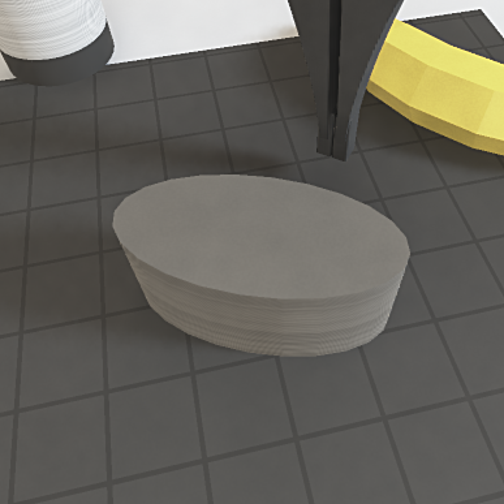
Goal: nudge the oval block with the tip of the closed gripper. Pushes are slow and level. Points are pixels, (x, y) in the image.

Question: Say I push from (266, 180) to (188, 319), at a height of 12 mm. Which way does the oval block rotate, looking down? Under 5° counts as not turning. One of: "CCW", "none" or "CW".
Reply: CCW
